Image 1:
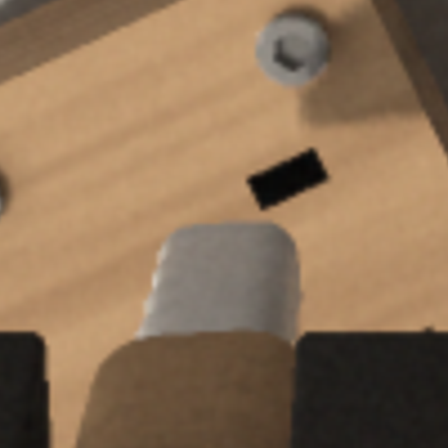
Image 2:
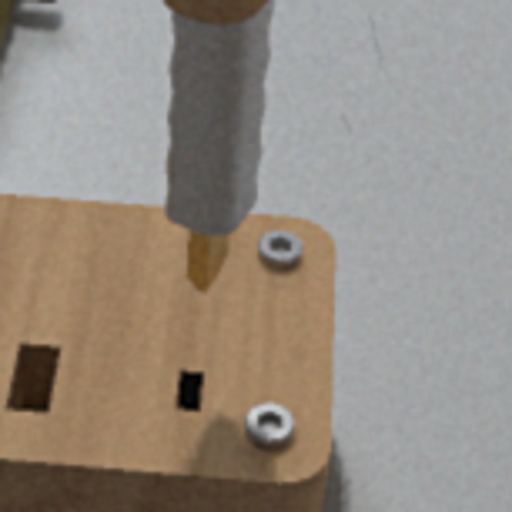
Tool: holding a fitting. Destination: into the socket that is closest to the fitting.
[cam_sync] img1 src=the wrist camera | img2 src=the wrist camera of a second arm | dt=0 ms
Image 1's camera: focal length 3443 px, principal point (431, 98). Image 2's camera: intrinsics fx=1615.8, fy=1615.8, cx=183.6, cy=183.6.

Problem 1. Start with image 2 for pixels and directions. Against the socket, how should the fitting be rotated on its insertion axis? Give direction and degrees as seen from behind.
Anticlockwise 21.2°

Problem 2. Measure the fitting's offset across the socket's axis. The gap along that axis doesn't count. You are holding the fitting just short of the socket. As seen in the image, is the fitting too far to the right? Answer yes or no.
Yes

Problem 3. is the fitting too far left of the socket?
no

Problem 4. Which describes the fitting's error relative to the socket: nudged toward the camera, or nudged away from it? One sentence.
It's nudged away from the camera.

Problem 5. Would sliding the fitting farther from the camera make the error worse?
Yes

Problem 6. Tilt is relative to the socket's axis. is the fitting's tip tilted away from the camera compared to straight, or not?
no
